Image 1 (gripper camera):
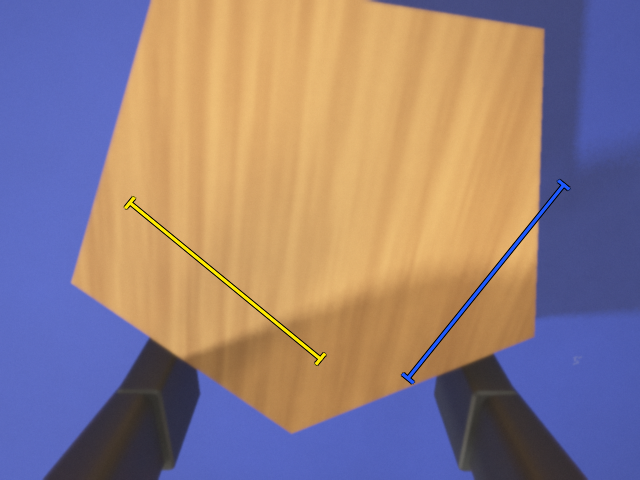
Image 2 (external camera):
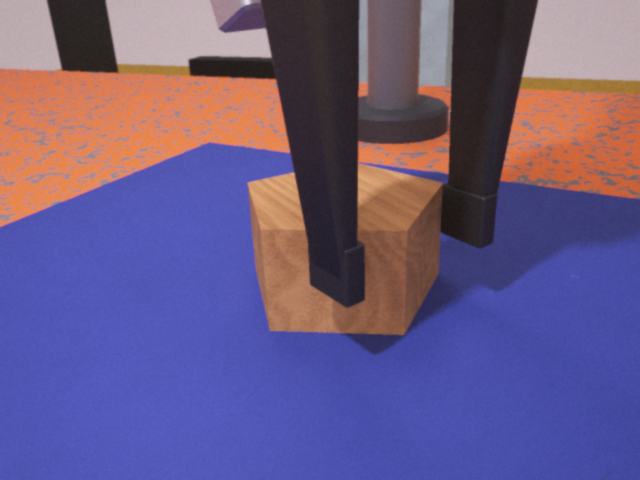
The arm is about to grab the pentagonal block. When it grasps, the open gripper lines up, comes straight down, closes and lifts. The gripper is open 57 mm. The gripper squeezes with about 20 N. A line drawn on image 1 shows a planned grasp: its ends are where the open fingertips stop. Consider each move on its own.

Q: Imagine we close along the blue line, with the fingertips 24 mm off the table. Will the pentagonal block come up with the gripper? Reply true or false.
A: false

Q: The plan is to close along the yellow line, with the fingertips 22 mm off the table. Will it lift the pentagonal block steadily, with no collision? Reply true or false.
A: false
